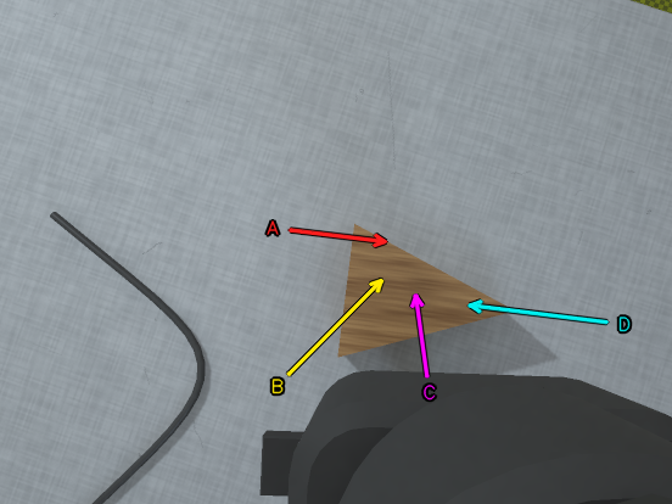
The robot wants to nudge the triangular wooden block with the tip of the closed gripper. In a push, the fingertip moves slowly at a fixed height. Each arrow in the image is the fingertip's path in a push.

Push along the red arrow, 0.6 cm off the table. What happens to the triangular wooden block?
It slides, and turns clockwise by about 30° (seen from above).
